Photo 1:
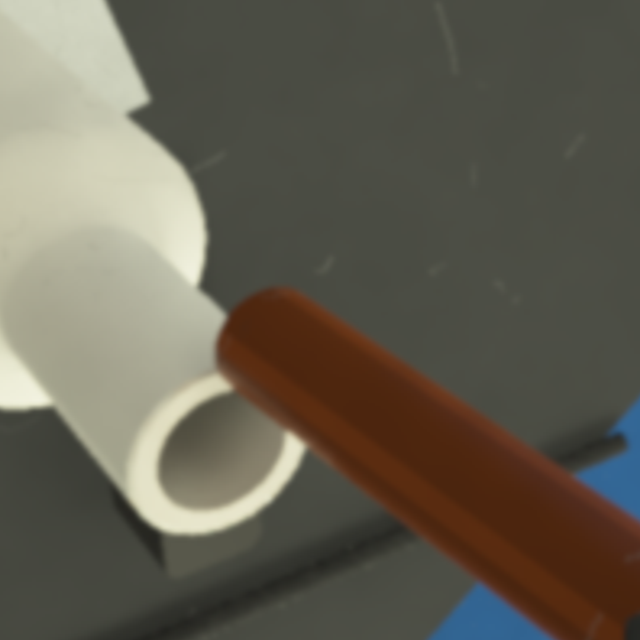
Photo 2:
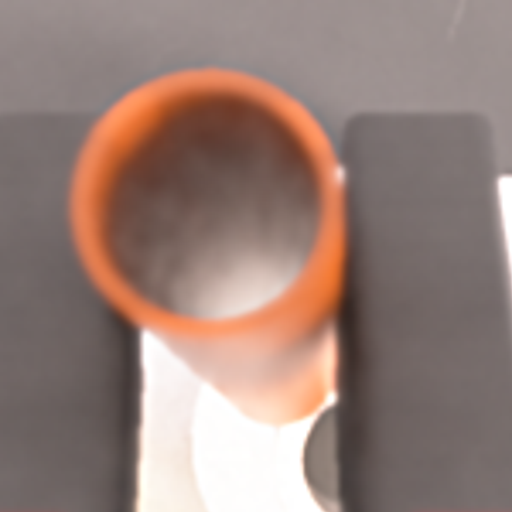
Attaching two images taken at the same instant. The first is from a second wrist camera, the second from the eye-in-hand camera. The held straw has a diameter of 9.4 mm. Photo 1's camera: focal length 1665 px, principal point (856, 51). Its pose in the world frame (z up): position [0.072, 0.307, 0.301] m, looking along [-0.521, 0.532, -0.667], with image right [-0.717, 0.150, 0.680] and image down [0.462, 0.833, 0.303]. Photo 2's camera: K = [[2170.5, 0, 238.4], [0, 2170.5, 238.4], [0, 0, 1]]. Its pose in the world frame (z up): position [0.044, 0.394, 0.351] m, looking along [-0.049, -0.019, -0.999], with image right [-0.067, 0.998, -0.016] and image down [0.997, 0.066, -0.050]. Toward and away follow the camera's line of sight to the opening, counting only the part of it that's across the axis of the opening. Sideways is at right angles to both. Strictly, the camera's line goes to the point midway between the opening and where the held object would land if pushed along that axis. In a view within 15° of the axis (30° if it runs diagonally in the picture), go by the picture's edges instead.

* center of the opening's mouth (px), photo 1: (223, 450)
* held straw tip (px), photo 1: (267, 339)
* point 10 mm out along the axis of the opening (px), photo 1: (275, 507)
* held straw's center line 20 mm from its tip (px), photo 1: (395, 432)
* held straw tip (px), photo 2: (277, 368)
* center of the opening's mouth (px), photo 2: (371, 462)
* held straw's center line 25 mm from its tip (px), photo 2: (267, 345)
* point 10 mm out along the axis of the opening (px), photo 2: (377, 469)
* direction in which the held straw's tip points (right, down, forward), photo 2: [0.04, 0.12, 0.99]
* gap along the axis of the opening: 1 mm
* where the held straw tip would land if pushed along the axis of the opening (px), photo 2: (277, 367)
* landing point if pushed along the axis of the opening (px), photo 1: (264, 337)

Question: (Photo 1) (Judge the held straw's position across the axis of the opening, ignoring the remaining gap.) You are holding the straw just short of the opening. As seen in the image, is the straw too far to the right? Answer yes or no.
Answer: Yes

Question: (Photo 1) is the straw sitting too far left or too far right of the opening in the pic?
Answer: too far right

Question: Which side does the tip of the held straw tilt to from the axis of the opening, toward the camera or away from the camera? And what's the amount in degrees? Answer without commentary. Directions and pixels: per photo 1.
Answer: 1° away

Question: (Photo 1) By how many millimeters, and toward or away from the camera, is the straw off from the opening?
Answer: 6 mm toward the camera.

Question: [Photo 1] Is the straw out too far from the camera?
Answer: No

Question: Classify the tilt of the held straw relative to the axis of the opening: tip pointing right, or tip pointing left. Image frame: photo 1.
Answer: left

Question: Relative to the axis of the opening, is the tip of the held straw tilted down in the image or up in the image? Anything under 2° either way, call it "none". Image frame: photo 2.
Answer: down

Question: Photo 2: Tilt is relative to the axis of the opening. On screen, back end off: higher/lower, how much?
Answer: Higher, 4°
